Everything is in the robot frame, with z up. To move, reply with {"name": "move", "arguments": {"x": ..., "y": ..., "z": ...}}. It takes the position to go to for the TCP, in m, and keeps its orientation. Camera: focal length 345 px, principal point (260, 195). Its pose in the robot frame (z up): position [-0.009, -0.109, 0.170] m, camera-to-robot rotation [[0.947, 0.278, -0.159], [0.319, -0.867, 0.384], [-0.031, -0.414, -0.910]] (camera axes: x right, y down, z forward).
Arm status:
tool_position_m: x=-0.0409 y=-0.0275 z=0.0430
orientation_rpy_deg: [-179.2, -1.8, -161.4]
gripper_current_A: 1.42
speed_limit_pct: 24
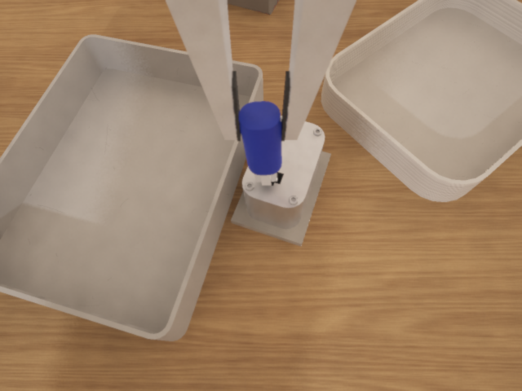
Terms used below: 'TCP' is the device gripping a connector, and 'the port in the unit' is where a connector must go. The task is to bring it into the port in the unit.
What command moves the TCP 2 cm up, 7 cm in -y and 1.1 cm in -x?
{"name": "move", "arguments": {"x": -0.0519, "y": -0.0975, "z": 0.0630}}
